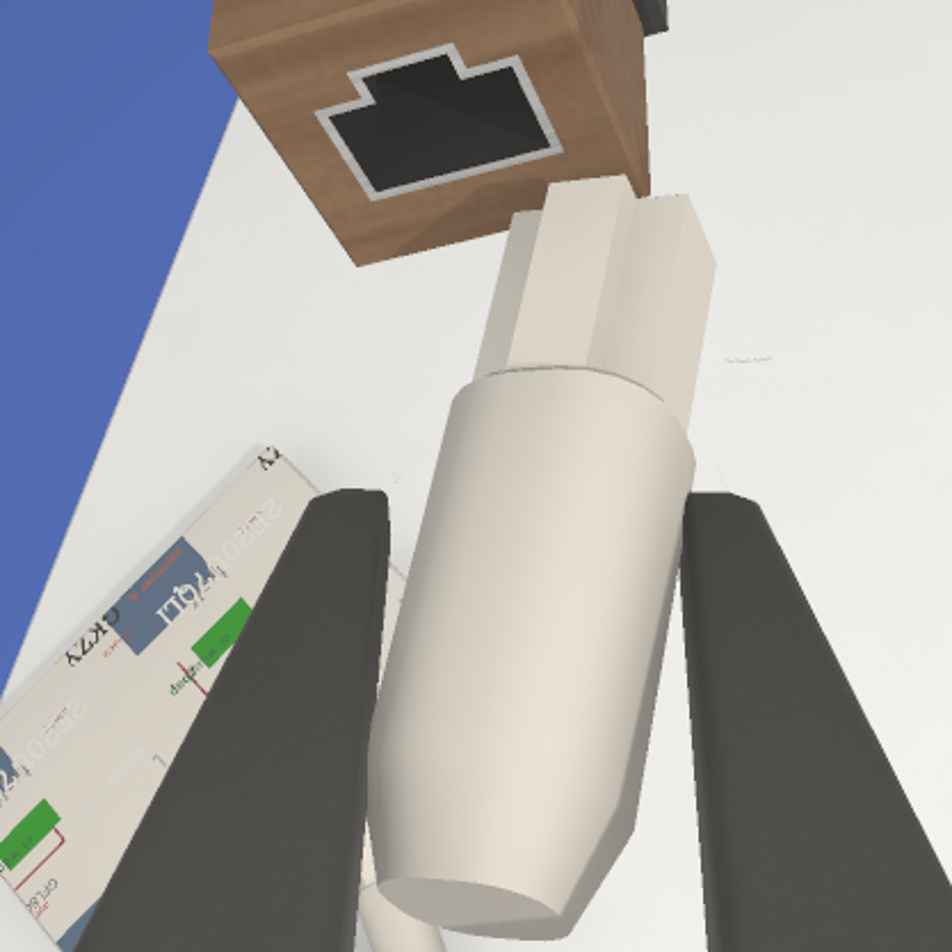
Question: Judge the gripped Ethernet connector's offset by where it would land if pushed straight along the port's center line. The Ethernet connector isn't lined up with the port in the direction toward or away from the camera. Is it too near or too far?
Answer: Too far

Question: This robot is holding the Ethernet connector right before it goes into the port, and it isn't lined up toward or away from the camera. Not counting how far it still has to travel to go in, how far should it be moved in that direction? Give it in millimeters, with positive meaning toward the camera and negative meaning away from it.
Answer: +4 mm

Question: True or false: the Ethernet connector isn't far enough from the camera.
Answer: False

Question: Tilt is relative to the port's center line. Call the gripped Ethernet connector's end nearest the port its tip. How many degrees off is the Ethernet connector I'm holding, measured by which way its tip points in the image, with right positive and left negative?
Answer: 11°

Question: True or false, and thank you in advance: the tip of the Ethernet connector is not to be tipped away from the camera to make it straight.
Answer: False

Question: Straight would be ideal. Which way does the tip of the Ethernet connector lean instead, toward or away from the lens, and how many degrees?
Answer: Toward the lens, 2°

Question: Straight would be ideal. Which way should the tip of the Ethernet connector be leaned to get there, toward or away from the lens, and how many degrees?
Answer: Away from the lens, 2°

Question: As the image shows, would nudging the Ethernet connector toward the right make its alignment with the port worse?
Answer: Yes

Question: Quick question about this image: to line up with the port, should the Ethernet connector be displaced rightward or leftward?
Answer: It should be displaced leftward.
